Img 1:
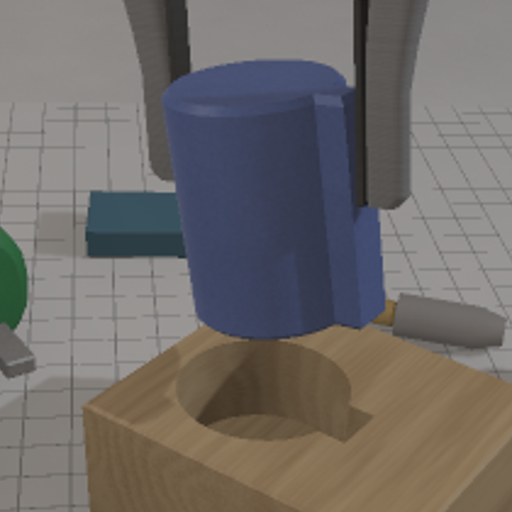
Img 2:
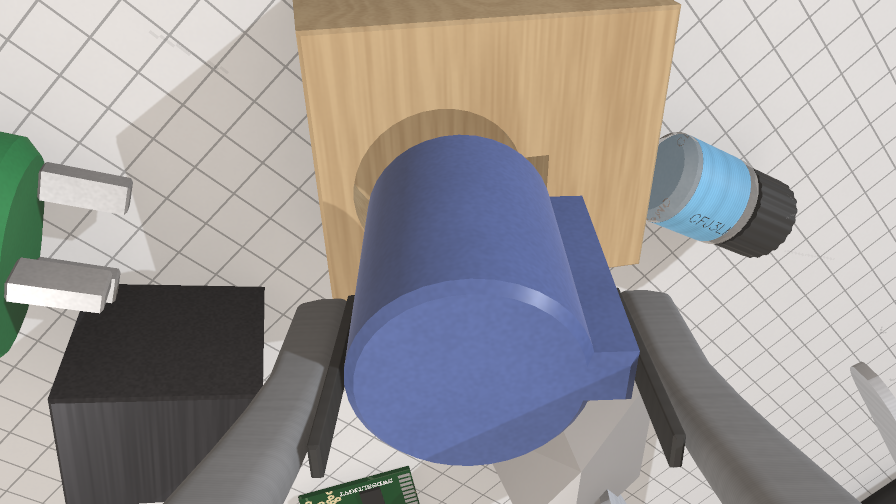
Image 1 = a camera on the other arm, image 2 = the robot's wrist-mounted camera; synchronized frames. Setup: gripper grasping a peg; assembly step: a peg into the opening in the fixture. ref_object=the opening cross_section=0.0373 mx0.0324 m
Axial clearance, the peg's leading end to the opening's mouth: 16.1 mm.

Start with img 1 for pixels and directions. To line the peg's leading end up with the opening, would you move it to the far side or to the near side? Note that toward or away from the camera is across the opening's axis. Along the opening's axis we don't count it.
Near side
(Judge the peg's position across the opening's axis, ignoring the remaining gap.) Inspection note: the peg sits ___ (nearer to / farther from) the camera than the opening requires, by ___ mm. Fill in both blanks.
Farther from, 3.1 mm
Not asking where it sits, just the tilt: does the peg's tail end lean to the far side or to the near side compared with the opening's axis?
Far side
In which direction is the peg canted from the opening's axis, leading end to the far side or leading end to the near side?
Near side
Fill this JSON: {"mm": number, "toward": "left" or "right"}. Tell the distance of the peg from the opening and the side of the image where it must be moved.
{"mm": 2.3, "toward": "left"}
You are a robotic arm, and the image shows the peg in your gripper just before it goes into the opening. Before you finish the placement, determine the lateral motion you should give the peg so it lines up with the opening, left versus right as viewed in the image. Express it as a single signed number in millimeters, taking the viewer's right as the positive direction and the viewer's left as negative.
-2.3 mm
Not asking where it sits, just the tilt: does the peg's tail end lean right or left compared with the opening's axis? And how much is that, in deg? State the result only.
8° left
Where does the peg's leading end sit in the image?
[280, 304]
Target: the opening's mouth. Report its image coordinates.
[264, 387]
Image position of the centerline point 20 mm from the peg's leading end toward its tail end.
[267, 198]
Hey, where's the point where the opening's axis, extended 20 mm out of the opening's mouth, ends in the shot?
[267, 294]
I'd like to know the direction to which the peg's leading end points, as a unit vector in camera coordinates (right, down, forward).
[0.06, 0.86, 0.51]
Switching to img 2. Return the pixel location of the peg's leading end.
[459, 215]
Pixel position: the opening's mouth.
[440, 190]
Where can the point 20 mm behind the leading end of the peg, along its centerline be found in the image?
[464, 287]
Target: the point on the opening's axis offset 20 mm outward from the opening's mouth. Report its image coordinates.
[463, 248]
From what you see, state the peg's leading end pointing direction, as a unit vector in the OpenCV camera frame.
[-0.04, -0.55, 0.83]
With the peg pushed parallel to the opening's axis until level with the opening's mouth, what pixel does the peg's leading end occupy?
[440, 172]
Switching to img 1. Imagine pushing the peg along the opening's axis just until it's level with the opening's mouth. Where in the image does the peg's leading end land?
[276, 378]
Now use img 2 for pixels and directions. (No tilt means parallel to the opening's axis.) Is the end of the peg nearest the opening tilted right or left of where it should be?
right
